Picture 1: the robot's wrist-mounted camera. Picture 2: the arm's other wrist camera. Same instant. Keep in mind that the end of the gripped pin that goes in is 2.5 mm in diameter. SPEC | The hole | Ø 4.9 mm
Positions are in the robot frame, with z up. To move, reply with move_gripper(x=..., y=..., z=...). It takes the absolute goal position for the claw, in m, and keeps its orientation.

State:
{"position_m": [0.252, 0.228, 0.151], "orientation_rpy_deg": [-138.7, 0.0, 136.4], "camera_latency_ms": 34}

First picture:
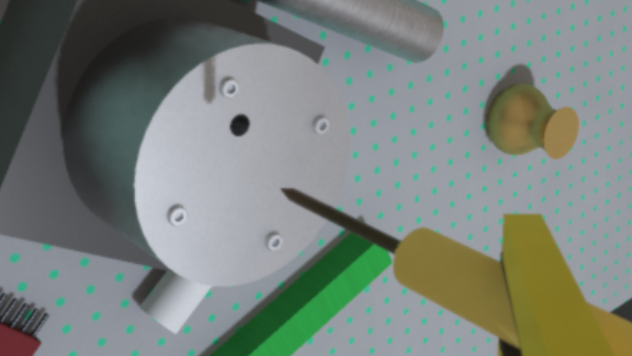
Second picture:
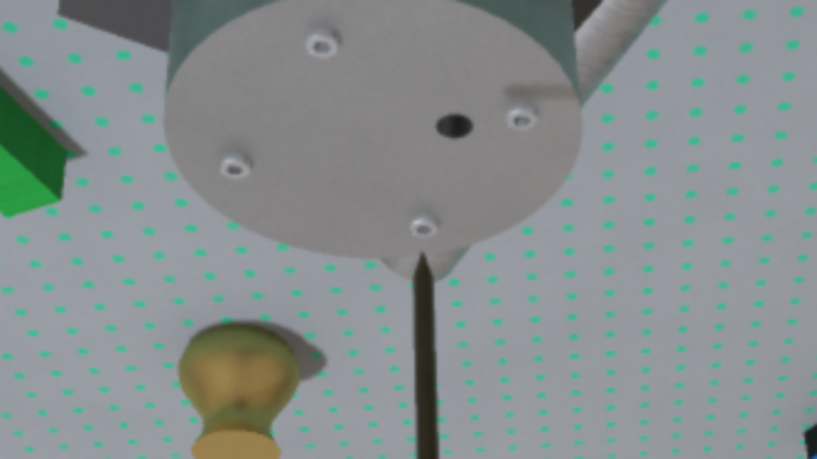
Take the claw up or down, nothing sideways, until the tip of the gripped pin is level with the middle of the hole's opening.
move_gripper(x=0.252, y=0.228, z=0.125)

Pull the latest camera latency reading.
34 ms

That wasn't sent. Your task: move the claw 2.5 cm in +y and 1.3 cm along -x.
move_gripper(x=0.239, y=0.253, z=0.151)
